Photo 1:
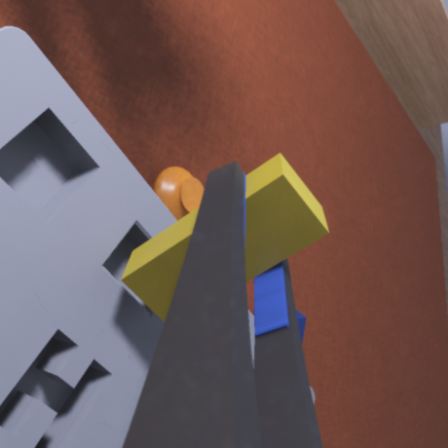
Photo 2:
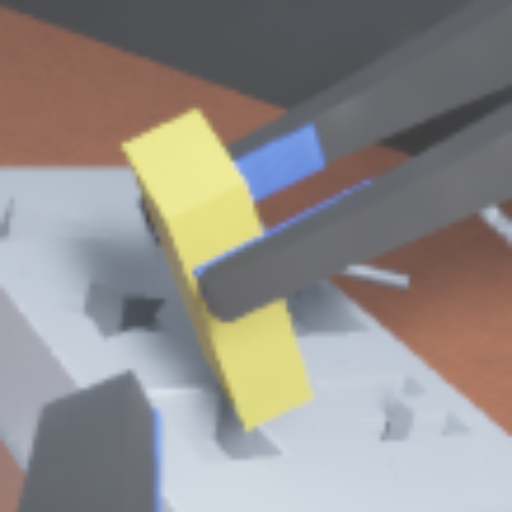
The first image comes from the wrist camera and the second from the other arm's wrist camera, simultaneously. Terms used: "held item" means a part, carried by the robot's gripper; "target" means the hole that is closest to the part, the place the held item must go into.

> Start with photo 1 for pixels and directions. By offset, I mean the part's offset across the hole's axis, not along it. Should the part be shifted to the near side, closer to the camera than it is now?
No
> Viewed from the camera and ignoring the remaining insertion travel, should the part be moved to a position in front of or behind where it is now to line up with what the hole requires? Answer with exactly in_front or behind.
behind
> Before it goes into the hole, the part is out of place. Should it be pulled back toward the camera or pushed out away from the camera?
Pushed out
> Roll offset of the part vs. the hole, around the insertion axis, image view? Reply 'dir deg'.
cw 6
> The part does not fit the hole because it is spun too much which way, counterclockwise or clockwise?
clockwise
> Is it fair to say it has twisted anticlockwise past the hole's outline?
No
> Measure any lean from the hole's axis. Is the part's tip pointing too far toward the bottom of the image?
Yes
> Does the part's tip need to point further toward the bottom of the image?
No
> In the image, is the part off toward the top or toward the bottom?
Bottom
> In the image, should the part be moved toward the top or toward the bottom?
Top
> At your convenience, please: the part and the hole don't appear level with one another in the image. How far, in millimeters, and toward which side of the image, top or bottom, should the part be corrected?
Toward the top, 6.7 mm
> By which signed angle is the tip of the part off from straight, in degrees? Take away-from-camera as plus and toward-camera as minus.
-11°
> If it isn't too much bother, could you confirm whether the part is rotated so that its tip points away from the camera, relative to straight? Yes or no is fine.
No
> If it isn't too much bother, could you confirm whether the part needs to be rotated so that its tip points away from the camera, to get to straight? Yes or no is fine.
Yes
